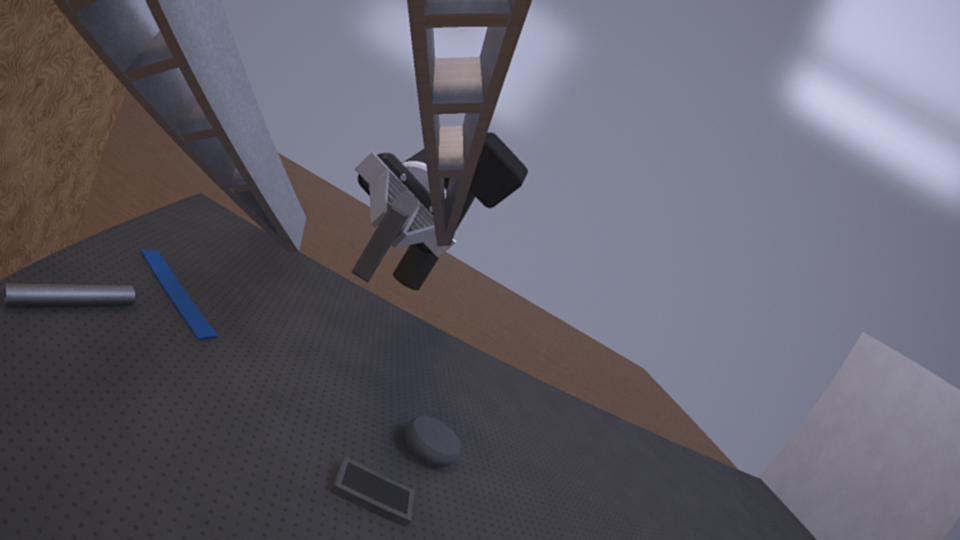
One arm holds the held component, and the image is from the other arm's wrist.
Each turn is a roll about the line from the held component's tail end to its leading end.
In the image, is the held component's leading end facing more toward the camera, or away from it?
toward
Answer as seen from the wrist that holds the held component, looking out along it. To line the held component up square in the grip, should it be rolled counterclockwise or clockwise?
counterclockwise
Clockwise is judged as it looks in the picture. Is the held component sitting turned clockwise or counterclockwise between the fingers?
counterclockwise
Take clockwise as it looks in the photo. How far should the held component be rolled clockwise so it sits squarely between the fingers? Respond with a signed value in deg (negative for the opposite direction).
+15
